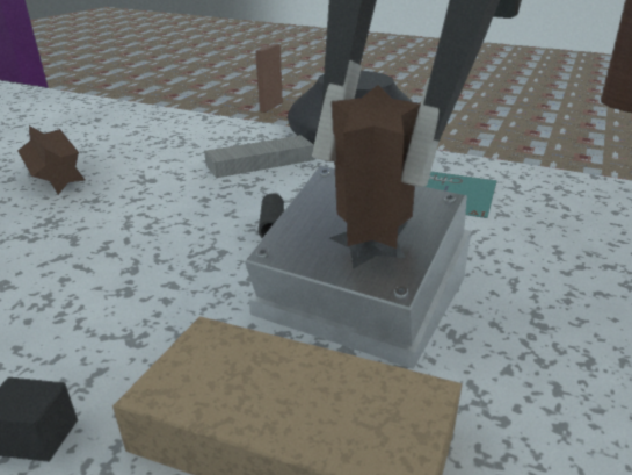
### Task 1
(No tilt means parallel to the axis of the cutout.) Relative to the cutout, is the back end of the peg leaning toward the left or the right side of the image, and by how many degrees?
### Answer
Toward the right side, 4 degrees
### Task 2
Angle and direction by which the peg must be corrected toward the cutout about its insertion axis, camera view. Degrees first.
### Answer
16° counterclockwise
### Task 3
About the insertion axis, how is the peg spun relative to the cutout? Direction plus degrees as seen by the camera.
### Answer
CW 16°
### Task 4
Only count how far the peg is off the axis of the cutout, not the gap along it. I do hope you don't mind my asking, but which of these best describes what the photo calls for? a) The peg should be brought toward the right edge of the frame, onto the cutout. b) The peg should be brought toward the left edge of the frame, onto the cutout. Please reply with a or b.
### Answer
b
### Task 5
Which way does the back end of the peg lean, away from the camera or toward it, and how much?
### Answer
Toward the camera, 2 degrees.
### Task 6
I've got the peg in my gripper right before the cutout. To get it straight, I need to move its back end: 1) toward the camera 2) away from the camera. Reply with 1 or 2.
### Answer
2
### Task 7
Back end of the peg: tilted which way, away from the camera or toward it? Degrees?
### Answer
Toward the camera, 2°
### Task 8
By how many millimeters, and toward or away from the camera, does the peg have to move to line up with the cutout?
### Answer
2 mm away from the camera.
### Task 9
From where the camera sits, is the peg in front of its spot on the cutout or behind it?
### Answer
in front
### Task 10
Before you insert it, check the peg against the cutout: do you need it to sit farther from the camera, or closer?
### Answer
Farther
